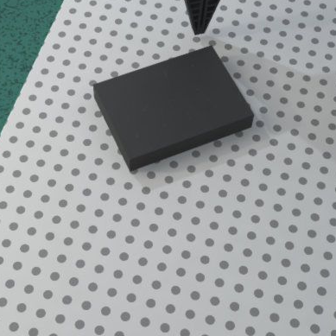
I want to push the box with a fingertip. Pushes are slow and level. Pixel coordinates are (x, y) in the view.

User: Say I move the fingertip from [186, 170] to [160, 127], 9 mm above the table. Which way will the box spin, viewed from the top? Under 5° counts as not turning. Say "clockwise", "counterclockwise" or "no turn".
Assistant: clockwise

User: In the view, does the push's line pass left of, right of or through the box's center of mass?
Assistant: Left of it

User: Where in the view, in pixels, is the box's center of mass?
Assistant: [172, 106]

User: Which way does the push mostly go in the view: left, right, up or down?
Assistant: up
